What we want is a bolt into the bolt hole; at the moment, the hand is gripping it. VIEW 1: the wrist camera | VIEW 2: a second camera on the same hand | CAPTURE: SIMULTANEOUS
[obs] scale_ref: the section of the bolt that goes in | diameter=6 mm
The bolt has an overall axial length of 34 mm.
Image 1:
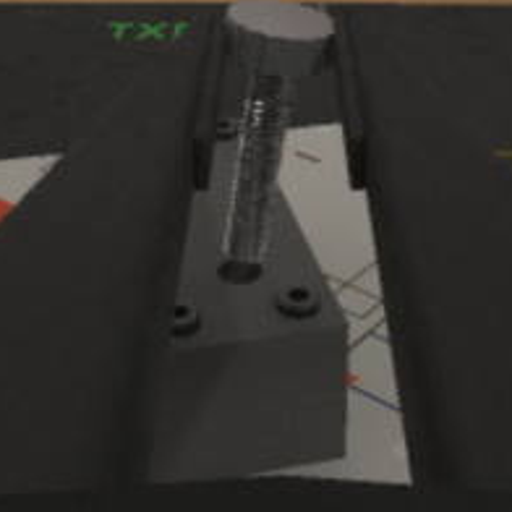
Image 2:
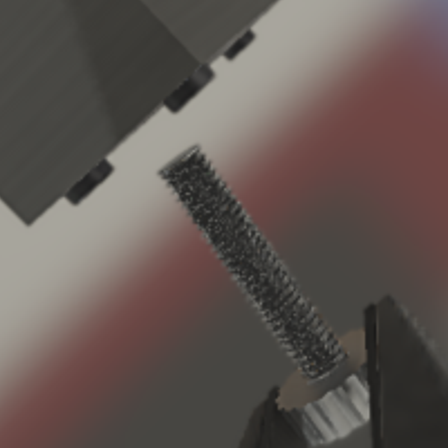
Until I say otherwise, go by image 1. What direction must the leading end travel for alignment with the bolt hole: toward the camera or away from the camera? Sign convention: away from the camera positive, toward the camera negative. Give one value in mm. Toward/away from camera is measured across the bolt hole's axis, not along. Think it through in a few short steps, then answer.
Image 1: leading end at [244, 252], bolt hole at [240, 271]
Image 2: leading end at [177, 157], bolt hole at [155, 111]
Let g be the gap along the axis, d the offset away from image 1's camera, and s the offset to the right in image 1
s ≈ 0.6 mm
In image 1 it looks 2.5 mm out along the axis: 0.84 g + 0.55 d = 2.5
In image 2 it looks 5.3 mm out along the axis: 1.0 g + 0.01 d = 5.3
Solving: g = 5.3 mm, d = -3.6 mm
Answer: 3.6
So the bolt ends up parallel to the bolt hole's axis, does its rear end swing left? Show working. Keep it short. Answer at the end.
Leading end at [244, 252]
30 mm back along its center line: [277, 50]
If it were straight, that would be at [242, 49]
The difference has a component of 35.2 px right
At about 7.78 px/mm, that's 35.2 / 7.78 = 4.5 mm
Its rear end leans asin(4.5 / 30) = 9° that way, so its leading end points left
Answer: yes
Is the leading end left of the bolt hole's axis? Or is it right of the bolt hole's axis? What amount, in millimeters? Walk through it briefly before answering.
Leading end at [244, 252], bolt hole at [240, 271]
Gap along the axis ≈ 5.4 mm
Pushed straight in, it lands at [244, 286]
Its miss has a component of 4.3 px right
Scale that way ≈ 7.15 px/mm
Offset = 4.3 / 7.15 = 0.6 mm
Answer: right, 0.6 mm
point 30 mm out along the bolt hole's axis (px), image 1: [238, 76]
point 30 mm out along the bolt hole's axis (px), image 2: [335, 301]
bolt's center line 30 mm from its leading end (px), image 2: [330, 371]
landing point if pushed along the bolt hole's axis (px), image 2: [143, 122]
